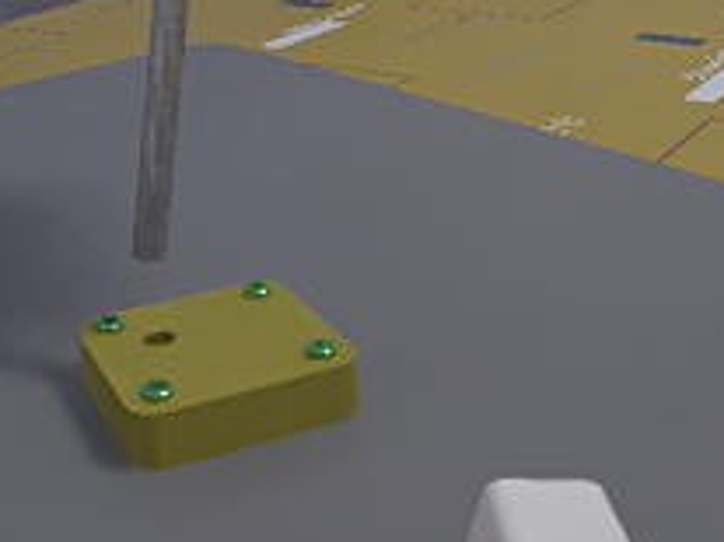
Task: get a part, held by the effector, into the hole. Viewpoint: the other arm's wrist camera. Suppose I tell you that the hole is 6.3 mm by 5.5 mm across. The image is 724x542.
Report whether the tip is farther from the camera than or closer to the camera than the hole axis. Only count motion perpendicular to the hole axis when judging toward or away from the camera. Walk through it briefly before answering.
Tip at (148, 258), hole at (158, 337)
Gap along the axis ≈ 13.7 mm
Pushed straight in, it lands at (156, 331)
Its miss has a component of 6.4 px farther from the camera
Scale that way ≈ 2.6 px/mm
Offset = 6.4 / 2.6 = 2.5 mm
So: farther
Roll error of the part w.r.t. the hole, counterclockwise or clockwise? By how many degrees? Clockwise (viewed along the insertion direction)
Hard to tell from this view: probably between 19° clockwise and 28° counterclockwise. A closer look or another angle would help.
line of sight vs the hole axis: 64°
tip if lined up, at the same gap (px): (150, 263)
